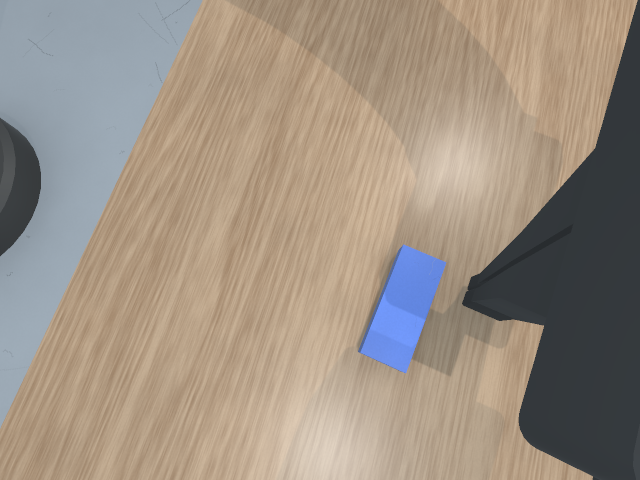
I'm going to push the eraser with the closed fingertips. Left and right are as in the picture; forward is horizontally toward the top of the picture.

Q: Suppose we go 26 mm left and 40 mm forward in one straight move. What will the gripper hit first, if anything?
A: The eraser
